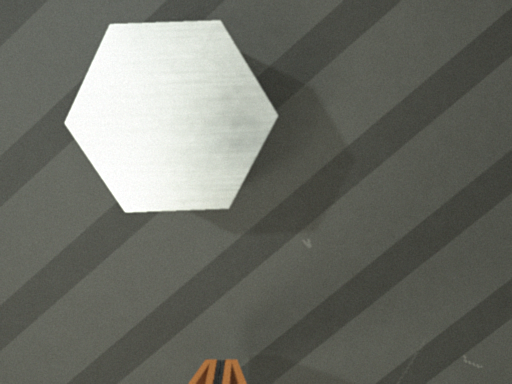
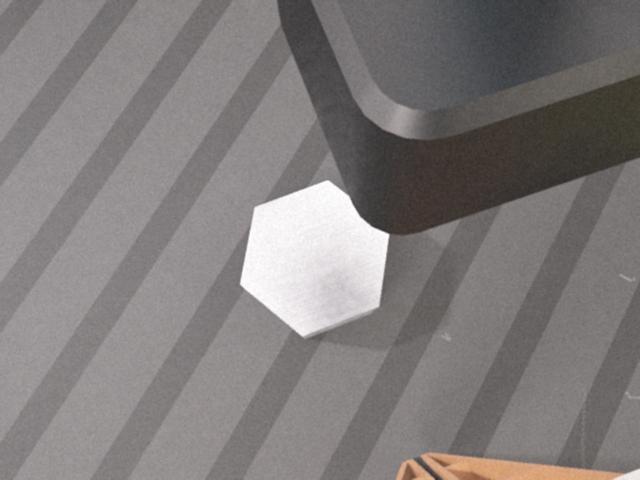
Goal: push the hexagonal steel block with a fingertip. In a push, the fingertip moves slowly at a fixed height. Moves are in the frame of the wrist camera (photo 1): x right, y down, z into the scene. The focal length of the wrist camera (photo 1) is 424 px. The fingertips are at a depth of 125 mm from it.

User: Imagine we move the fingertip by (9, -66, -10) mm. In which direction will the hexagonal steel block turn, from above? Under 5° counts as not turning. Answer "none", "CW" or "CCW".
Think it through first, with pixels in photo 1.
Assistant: The push goes from (221, 378) to (253, 151).
In photo 1, it goes mostly up.
The center of mass is at (181, 120).
The push's line passes right of the center of mass.
Pushing up, right of the center of mass, turns it counterclockwise.
Answer: CCW
